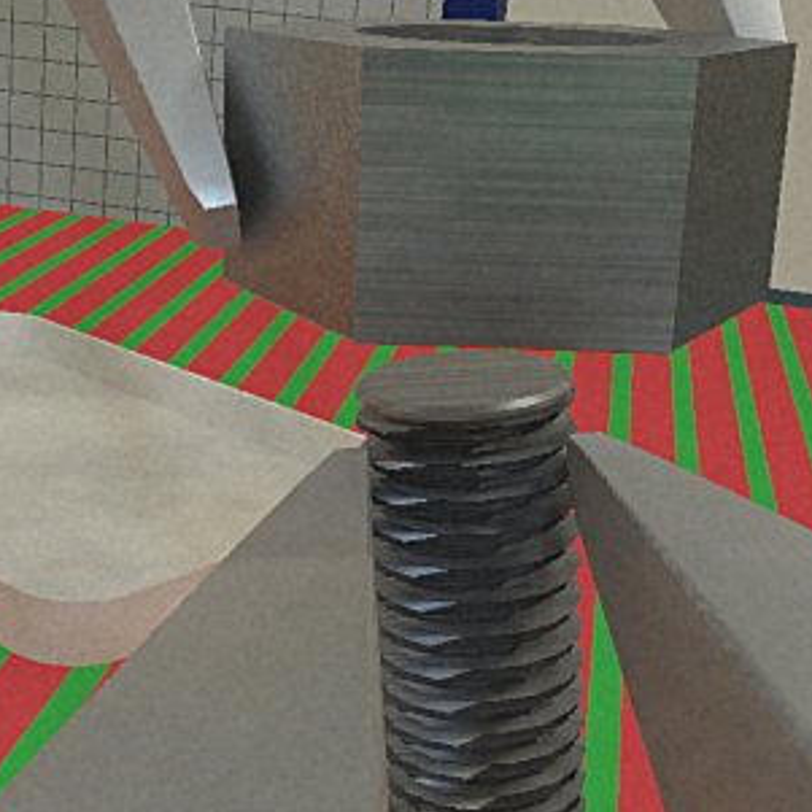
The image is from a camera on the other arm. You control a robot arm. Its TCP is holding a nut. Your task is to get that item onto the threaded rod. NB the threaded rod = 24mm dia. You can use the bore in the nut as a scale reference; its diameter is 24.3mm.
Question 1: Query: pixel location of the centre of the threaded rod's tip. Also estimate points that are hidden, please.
(463, 376)
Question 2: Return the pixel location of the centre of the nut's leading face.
(494, 291)
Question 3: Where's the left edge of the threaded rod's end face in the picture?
(361, 381)
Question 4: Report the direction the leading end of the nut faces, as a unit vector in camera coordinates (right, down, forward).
[-0.03, 0.95, 0.30]
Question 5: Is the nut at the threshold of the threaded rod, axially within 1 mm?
No
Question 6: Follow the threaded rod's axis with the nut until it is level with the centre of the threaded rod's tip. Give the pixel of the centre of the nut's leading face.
(501, 488)
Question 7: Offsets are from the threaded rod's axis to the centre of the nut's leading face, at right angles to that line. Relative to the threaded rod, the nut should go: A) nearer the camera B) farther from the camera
B
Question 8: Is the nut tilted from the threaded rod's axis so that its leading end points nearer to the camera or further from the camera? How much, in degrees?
0°
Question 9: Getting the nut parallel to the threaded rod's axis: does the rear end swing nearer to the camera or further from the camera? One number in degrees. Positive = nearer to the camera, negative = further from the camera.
0
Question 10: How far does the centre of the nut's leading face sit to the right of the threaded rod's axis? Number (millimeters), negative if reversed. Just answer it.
+3.2
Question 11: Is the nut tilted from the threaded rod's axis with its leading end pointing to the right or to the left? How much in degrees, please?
Left, 6°
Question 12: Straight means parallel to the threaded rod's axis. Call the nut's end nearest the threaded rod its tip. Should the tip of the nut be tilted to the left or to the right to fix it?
The tip should be tilted to the right.
